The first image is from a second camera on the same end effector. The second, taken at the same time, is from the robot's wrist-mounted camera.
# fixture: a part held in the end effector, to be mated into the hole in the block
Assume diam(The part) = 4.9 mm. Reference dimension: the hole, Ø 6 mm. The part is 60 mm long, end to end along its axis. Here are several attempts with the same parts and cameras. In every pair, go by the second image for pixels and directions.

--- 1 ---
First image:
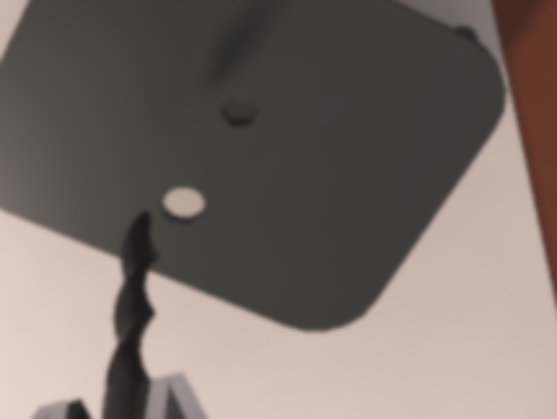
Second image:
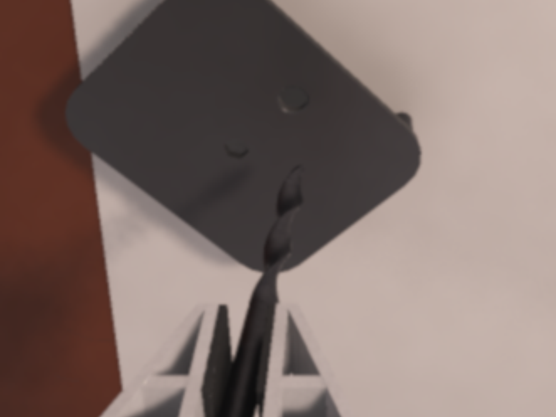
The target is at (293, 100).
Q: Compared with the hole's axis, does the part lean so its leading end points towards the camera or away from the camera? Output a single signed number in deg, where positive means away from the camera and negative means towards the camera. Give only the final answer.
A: -4
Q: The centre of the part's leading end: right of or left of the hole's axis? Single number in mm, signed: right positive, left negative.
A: 3.1
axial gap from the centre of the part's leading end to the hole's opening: 14.5 mm

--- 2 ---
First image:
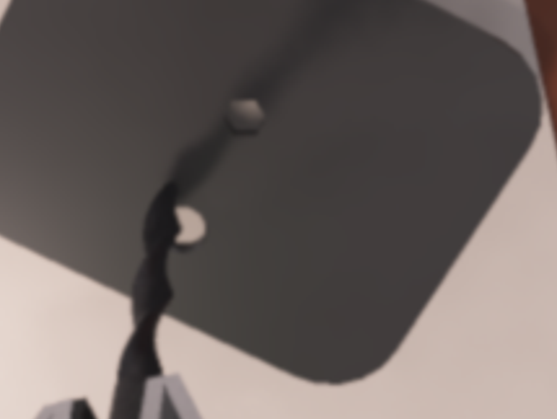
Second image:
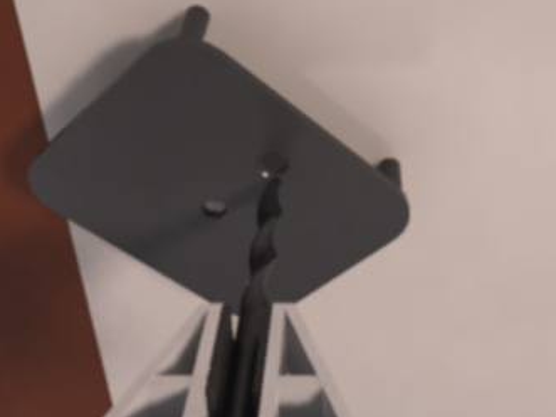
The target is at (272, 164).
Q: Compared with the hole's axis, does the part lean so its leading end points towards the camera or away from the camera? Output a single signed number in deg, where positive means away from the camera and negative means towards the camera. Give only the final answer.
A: 9
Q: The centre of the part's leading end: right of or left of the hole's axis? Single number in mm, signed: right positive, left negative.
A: 0.7
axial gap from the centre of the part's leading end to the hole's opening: 0.5 mm

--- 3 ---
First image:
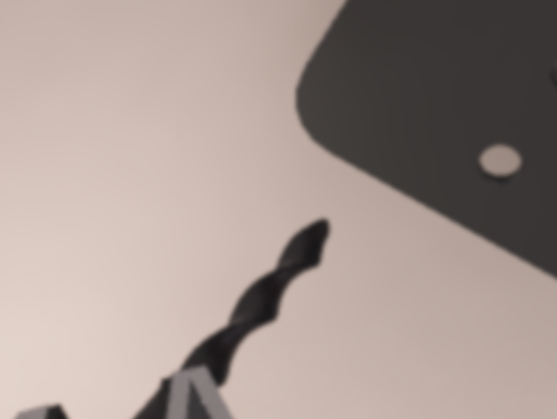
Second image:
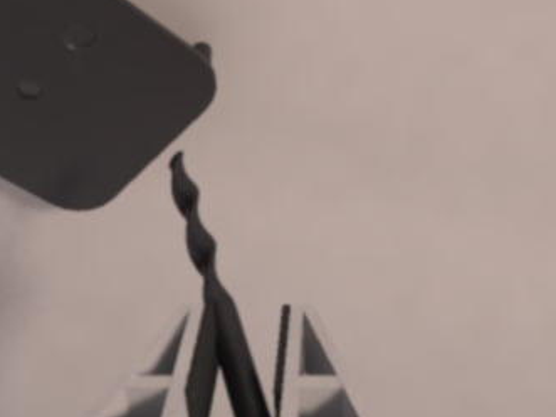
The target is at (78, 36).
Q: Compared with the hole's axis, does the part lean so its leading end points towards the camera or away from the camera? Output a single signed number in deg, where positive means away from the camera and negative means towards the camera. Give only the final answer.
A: -4
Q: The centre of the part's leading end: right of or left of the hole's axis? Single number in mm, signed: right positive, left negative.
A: 22.7
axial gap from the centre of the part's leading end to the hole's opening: 28.9 mm
